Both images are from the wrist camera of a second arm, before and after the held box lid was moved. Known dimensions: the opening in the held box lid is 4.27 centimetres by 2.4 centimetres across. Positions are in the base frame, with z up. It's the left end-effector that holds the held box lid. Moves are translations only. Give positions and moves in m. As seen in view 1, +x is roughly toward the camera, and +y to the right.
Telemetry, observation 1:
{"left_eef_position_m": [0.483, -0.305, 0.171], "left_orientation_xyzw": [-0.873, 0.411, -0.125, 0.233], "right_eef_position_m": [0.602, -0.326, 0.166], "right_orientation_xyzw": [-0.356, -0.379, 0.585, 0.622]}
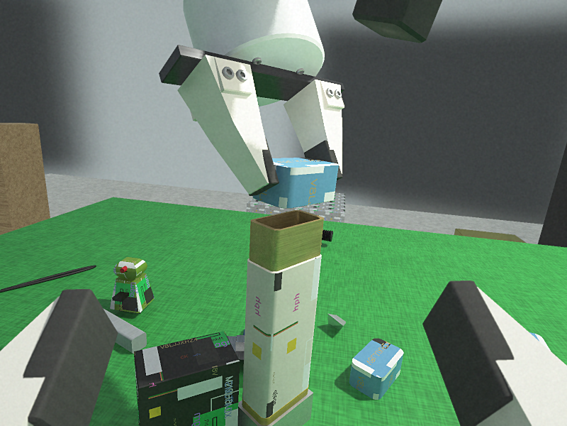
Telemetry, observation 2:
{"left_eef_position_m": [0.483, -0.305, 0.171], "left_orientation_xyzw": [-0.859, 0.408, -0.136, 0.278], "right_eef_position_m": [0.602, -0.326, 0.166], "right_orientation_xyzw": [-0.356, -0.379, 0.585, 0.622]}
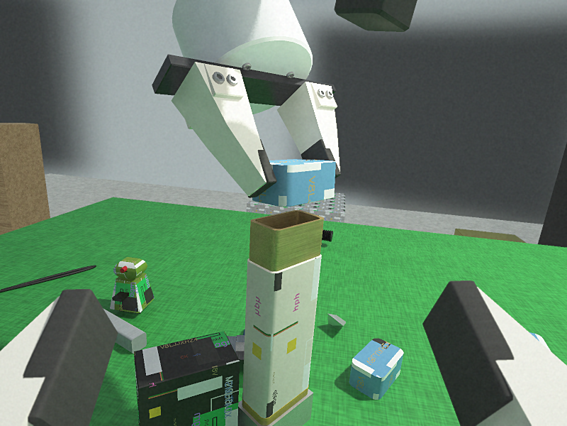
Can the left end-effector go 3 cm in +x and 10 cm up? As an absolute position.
[0.513, -0.305, 0.271]
